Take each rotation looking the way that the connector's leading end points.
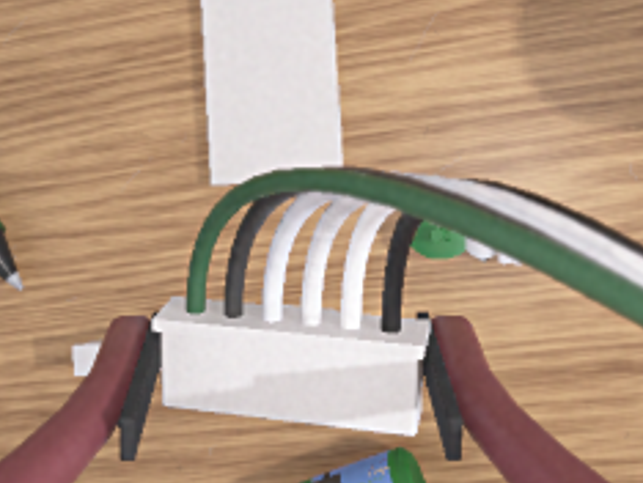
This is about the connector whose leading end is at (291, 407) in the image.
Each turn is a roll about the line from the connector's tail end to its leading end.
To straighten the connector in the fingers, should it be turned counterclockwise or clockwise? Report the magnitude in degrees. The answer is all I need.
counterclockwise, 13°

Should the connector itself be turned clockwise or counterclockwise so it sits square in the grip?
counterclockwise
